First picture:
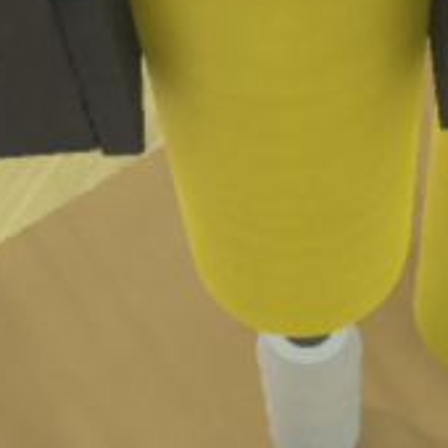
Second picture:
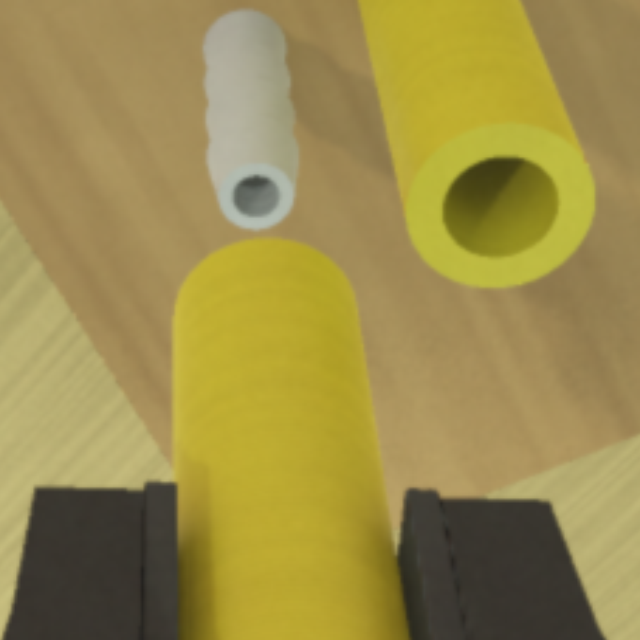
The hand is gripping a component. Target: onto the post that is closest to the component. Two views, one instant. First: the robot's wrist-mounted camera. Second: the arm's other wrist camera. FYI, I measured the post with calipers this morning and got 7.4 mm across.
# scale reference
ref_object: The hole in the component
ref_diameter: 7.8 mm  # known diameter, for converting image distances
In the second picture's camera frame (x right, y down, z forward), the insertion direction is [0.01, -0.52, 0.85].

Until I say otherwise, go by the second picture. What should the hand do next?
It's lined up and straight, so push it straight on.
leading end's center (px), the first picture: [300, 233]
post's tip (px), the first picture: [307, 321]
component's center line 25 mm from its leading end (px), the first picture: [285, 40]
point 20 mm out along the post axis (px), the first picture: [299, 215]
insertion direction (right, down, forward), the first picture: [-0.01, 0.43, 0.91]
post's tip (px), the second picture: [256, 196]
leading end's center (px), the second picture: [265, 314]
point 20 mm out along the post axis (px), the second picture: [267, 338]
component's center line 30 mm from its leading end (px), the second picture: [287, 605]
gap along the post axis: 17.1 mm
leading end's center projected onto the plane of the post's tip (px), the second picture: [256, 196]
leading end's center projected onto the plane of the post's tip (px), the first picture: [307, 321]
